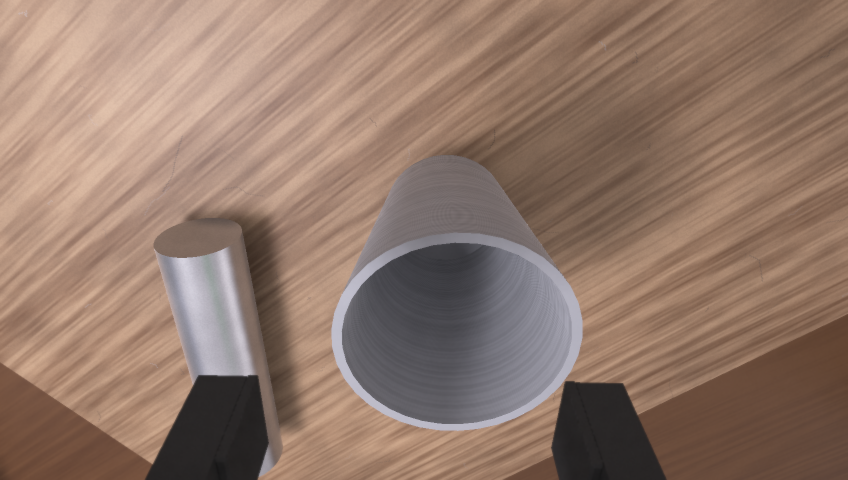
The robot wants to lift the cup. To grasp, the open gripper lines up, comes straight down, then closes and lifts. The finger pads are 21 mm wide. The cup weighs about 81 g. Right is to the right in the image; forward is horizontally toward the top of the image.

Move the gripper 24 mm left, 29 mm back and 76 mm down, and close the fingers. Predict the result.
It's held firmly, and lifts cleanly.

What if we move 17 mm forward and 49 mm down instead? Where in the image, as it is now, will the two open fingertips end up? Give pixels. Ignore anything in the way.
[299, 235] and [526, 240]

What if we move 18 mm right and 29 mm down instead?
[359, 326] and [600, 331]
